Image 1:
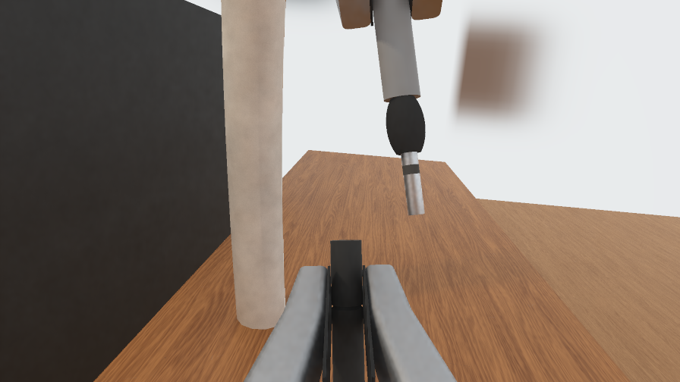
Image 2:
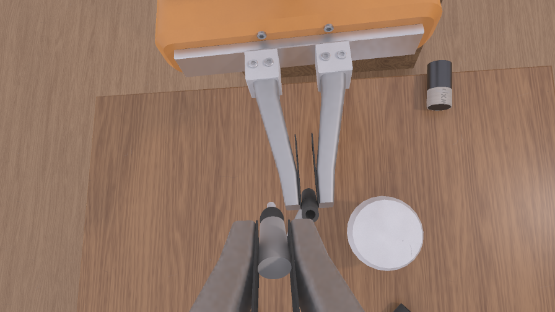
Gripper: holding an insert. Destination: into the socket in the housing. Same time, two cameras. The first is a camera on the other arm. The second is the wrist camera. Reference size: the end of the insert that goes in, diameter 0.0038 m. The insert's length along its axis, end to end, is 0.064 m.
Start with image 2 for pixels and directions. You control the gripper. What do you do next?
Swing the insert's tail end 5° left and 2° to the far side, pivoting on its tip. Move the insert 17.1 mm right and 4.0 mm to the far side. Then guide it straight in.
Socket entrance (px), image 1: (345, 240)
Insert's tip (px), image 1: (416, 214)
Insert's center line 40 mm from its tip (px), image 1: (395, 42)
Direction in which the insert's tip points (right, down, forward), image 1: [0.11, 0.99, -0.05]
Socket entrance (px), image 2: (310, 214)
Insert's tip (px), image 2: (271, 206)
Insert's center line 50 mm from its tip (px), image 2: (273, 248)
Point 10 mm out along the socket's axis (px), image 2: (311, 222)
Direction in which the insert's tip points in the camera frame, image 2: [-0.03, -0.11, 0.99]
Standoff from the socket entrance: 5.7 mm
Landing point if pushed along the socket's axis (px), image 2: (272, 202)
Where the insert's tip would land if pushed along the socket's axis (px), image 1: (417, 240)

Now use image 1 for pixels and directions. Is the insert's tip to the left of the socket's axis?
No

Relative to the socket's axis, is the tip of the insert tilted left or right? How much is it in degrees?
Right, 5°
